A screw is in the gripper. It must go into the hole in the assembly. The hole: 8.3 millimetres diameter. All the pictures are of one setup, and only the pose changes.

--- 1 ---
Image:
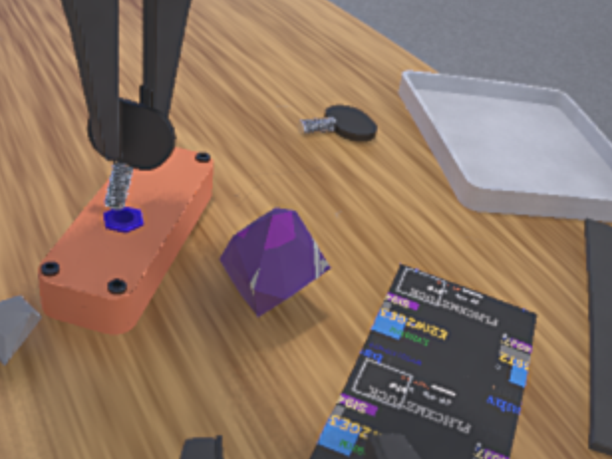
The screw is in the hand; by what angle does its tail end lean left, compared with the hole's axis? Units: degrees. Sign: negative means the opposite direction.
-13

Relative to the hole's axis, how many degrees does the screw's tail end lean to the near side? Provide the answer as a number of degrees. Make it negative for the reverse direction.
-8

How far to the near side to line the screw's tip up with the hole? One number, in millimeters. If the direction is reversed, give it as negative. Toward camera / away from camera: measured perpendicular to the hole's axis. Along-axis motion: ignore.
+6.3

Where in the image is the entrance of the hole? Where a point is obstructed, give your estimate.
(123, 216)

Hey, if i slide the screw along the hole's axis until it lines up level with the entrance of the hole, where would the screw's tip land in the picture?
(114, 207)

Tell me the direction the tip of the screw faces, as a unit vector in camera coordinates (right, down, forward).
[-0.25, 0.81, 0.54]

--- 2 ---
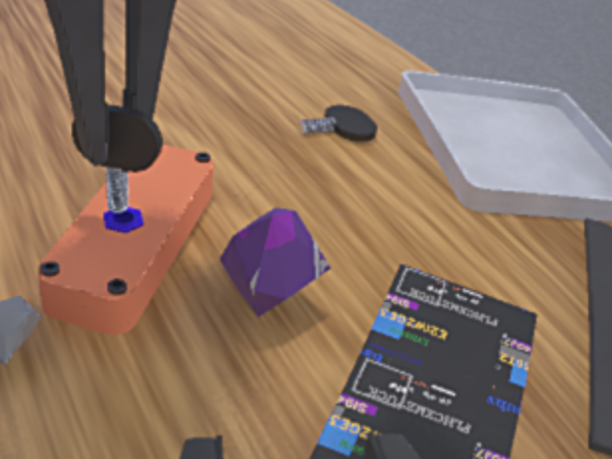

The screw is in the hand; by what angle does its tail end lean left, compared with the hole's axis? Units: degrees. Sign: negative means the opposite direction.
0

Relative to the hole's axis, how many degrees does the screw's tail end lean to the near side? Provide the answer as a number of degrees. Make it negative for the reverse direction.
0

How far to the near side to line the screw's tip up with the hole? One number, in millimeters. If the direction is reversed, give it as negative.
+3.1

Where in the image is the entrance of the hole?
(123, 216)

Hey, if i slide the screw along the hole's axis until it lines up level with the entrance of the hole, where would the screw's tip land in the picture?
(117, 212)

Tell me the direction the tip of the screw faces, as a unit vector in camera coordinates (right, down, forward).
[-0.04, 0.74, 0.67]

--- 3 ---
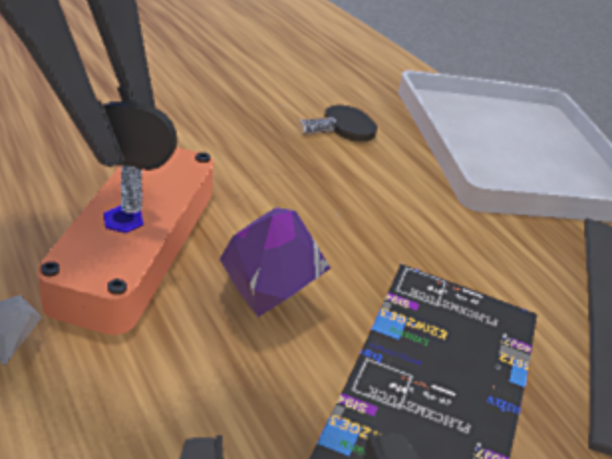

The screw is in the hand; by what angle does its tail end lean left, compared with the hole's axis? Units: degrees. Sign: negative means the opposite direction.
0

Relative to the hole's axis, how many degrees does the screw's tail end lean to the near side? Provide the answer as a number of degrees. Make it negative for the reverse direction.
-5

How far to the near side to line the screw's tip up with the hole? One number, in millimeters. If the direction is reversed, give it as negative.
+1.9

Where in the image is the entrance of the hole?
(123, 216)

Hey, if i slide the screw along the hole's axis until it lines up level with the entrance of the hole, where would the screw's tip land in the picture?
(131, 213)

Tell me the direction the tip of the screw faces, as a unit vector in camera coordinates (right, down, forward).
[-0.03, 0.79, 0.61]

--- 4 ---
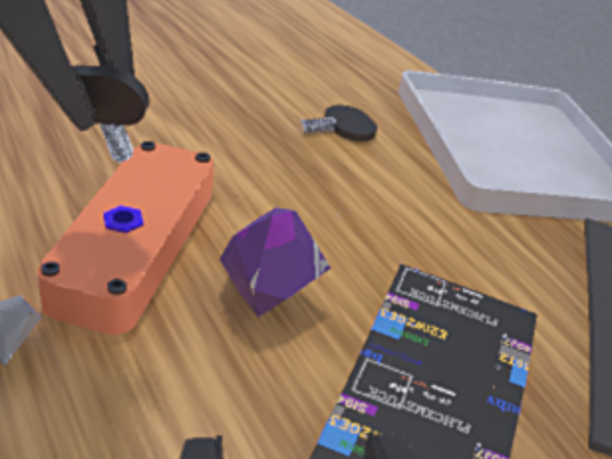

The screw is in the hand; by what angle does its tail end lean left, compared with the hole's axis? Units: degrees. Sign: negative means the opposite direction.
+14

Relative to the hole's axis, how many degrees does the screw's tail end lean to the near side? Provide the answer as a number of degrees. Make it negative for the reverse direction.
+16

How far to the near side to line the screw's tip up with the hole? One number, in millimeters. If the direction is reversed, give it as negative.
+3.9

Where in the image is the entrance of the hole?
(123, 216)

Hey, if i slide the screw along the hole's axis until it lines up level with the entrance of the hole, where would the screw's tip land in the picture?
(123, 210)

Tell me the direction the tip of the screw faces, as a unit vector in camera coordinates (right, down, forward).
[0.19, 0.50, 0.85]

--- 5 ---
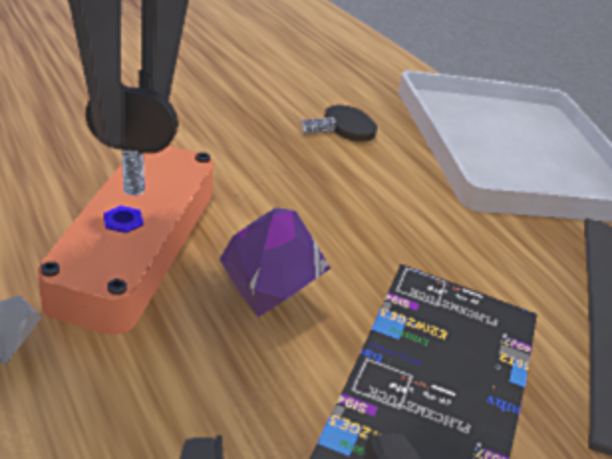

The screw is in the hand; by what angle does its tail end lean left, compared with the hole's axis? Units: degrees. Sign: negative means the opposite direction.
+2

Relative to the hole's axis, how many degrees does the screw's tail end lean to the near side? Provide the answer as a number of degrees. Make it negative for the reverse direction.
-1

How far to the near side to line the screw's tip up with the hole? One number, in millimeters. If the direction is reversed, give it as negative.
+3.0

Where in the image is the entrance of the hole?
(123, 216)

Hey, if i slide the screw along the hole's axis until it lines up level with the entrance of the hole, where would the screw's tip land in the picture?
(134, 212)

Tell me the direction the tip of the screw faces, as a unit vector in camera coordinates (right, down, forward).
[0.00, 0.74, 0.67]

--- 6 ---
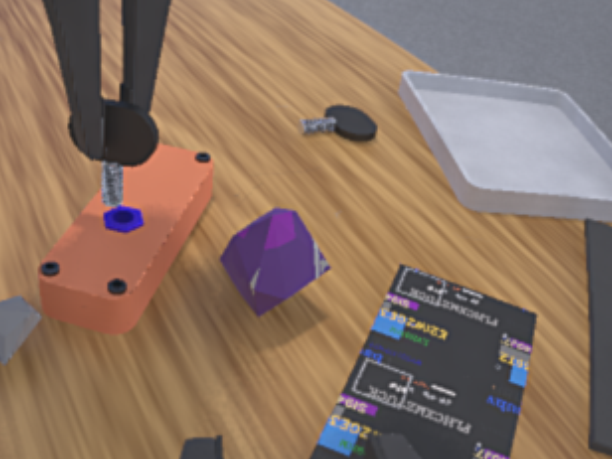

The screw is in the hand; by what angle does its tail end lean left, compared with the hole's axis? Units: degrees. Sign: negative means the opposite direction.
-1

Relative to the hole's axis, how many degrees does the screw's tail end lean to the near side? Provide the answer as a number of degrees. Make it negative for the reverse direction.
-1

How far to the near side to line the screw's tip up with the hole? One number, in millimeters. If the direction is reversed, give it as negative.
+4.3

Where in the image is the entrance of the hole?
(123, 216)

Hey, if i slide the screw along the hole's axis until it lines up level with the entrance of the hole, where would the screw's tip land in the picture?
(112, 210)

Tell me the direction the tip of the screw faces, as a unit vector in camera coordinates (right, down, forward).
[-0.06, 0.75, 0.66]

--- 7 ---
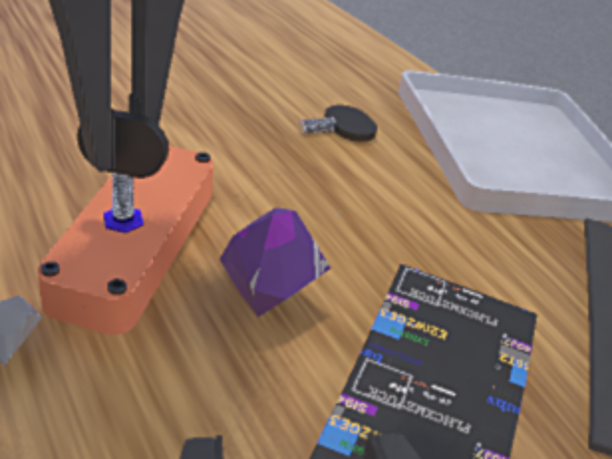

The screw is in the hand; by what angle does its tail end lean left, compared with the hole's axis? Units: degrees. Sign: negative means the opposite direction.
0

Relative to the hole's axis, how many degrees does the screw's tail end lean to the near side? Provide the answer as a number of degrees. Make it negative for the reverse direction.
0

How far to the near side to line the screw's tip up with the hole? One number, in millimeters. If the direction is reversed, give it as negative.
0.0

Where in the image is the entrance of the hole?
(123, 216)

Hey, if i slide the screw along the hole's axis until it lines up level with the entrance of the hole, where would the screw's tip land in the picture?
(123, 216)

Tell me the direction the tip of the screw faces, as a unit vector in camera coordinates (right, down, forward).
[-0.04, 0.74, 0.67]
